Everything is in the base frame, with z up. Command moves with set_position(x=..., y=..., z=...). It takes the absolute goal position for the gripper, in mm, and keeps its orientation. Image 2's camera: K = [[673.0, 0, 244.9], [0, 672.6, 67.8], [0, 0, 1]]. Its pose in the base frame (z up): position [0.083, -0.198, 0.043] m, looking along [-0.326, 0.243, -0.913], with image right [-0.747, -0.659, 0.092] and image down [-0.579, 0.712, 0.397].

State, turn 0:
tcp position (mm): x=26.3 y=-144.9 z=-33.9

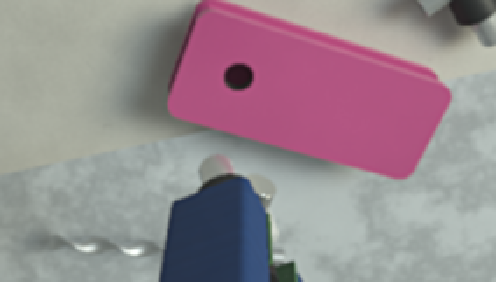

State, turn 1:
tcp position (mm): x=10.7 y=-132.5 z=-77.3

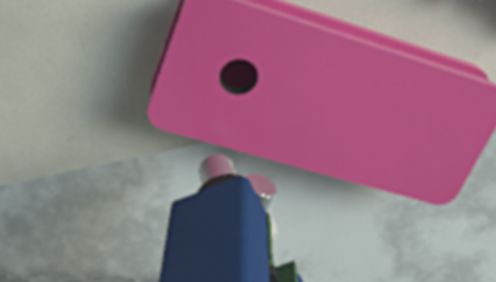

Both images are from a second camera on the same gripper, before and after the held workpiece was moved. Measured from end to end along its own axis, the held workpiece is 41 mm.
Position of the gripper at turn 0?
x=26.3 y=-144.9 z=-33.9
